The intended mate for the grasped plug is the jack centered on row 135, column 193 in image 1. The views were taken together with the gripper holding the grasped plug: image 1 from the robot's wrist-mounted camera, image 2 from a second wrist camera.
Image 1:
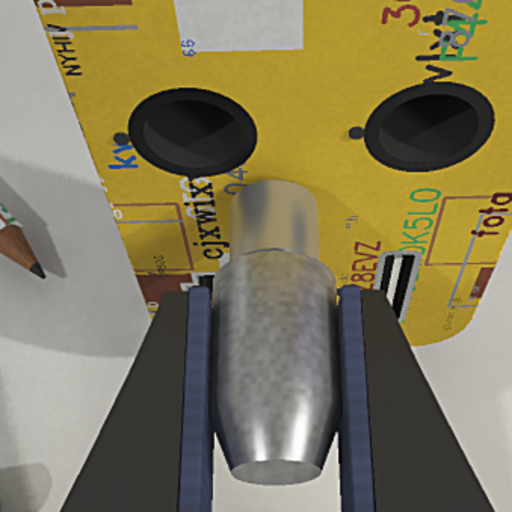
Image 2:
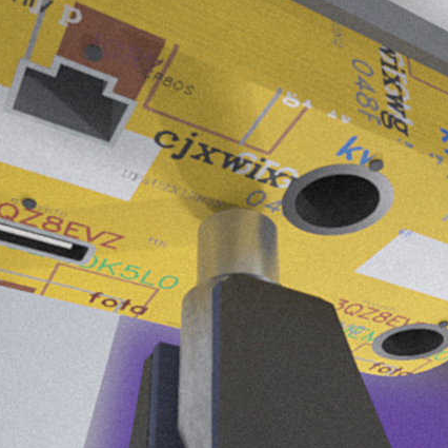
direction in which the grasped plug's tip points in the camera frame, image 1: [-0.01, -0.89, 0.45]
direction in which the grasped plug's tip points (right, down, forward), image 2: [-0.01, -0.89, 0.45]
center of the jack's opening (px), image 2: (337, 202)
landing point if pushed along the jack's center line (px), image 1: (273, 189)

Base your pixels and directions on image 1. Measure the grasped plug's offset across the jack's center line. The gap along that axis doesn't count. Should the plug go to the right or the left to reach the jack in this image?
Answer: The left

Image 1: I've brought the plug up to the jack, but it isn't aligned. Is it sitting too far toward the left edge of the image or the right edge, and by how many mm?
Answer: The right edge, 10.7 mm
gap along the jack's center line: 1.3 mm
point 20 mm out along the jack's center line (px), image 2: (348, 323)
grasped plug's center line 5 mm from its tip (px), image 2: (237, 252)
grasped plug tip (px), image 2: (237, 224)
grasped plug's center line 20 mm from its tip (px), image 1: (274, 326)

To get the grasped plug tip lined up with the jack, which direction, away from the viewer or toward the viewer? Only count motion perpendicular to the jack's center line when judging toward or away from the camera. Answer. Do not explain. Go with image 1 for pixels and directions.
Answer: toward
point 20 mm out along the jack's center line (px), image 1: (185, 272)
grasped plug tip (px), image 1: (273, 197)
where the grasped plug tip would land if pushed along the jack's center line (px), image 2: (237, 217)
